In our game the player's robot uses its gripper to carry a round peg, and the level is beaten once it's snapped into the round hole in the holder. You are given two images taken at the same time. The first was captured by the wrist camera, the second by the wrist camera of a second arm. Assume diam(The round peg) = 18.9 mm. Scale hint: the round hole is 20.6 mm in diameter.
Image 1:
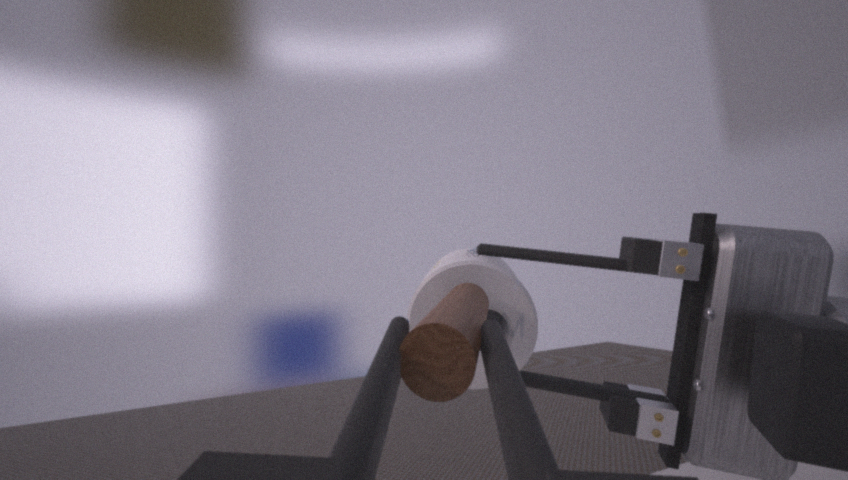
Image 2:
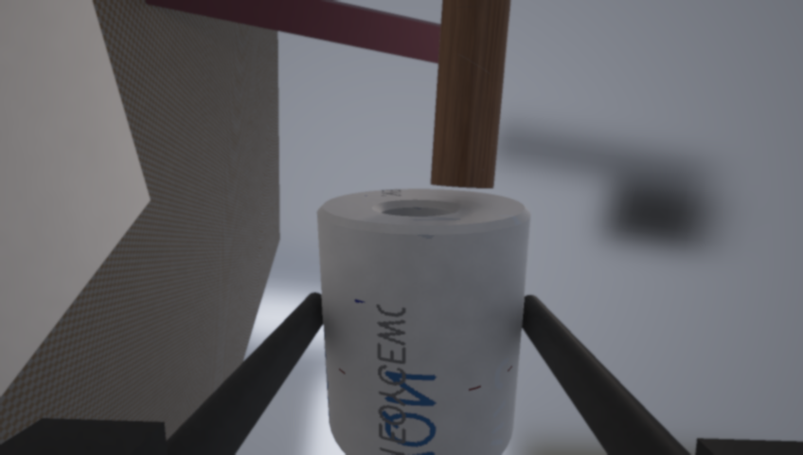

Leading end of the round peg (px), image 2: (461, 186)

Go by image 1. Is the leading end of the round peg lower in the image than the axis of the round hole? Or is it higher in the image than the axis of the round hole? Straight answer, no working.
Higher

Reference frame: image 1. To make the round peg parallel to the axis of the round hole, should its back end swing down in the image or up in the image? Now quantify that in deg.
Down, 3°

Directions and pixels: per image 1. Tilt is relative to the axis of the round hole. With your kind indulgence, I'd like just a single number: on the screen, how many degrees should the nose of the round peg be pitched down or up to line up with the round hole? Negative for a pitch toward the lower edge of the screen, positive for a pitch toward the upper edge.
+3°
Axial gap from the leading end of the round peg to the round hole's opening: 4.6 mm
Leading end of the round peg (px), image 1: (467, 303)
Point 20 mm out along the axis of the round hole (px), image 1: (488, 346)
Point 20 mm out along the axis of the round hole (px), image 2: (417, 133)
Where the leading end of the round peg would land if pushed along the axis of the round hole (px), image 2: (461, 201)
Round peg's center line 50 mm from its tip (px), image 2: (475, 5)
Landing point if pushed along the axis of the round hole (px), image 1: (467, 301)
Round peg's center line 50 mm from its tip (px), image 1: (454, 327)

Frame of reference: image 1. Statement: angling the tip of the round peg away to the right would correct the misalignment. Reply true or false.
false

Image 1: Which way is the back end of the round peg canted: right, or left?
It's canted left.
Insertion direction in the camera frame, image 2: [0.00, 0.97, 0.24]
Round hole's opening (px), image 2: (416, 207)
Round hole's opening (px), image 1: (486, 332)
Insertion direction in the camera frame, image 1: [0.12, -0.06, 0.99]
